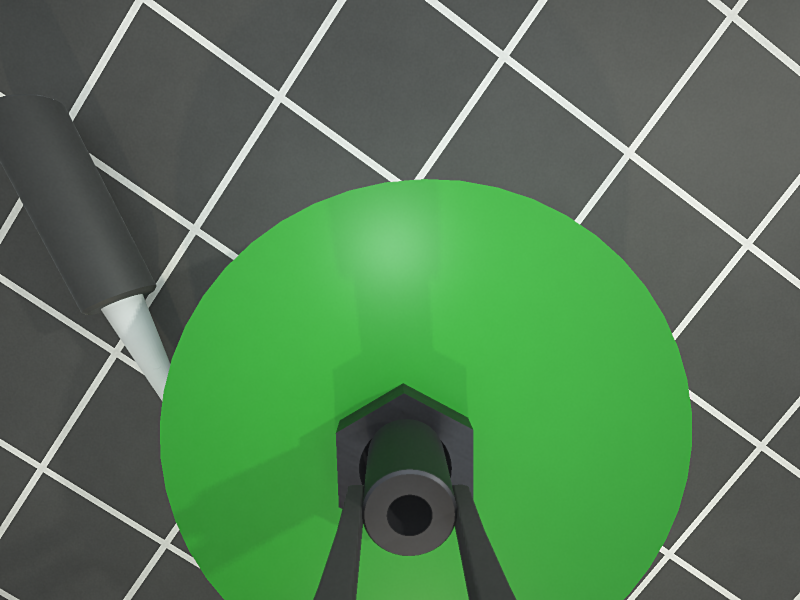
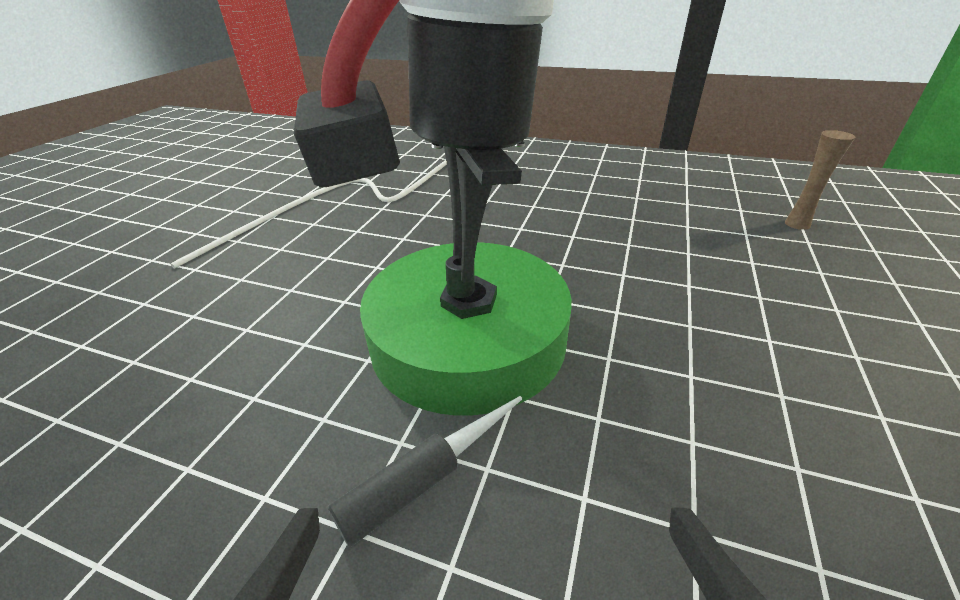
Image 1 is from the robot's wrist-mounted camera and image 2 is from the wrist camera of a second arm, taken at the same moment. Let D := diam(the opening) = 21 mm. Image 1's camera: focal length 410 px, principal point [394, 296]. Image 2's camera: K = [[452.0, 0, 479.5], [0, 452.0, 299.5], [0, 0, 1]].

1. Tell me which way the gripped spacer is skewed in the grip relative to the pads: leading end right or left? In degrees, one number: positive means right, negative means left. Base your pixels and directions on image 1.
0.0
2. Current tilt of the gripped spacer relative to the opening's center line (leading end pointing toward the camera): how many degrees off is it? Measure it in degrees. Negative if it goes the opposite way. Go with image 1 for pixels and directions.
2.0
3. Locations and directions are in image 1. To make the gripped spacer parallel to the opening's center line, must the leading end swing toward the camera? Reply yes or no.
No
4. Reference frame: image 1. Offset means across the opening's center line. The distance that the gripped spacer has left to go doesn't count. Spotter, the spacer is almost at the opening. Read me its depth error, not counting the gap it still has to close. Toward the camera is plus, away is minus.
+4.9 mm
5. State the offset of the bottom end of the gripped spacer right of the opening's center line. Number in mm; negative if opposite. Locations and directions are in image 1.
0.3
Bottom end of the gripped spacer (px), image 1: [405, 454]
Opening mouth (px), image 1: [405, 469]
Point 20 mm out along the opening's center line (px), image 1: [408, 529]
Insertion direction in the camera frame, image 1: [-0.01, -0.12, 0.99]
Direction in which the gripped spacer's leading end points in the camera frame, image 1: [-0.01, -0.15, 0.99]
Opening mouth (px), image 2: [468, 291]
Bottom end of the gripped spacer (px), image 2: [460, 289]
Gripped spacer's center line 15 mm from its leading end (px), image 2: [460, 268]
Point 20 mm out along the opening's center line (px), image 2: [467, 263]
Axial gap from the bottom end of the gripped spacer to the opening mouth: 2.7 mm
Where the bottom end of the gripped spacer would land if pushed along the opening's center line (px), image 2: [460, 293]
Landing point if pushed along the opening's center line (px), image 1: [405, 448]
